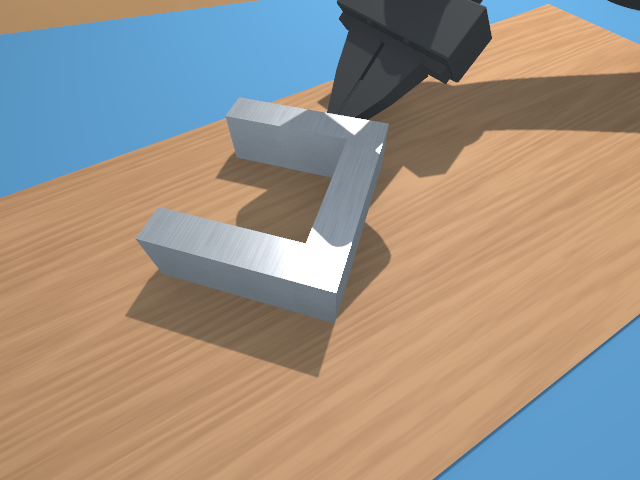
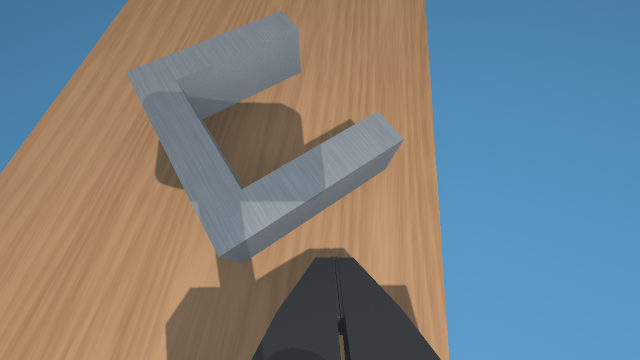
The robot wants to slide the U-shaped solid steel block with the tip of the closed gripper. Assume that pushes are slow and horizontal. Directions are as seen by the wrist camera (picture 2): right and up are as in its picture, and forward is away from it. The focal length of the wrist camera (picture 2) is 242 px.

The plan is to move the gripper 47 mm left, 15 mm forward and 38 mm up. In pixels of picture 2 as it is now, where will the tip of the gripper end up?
(248, 186)

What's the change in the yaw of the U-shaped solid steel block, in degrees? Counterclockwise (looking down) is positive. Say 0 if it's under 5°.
-13
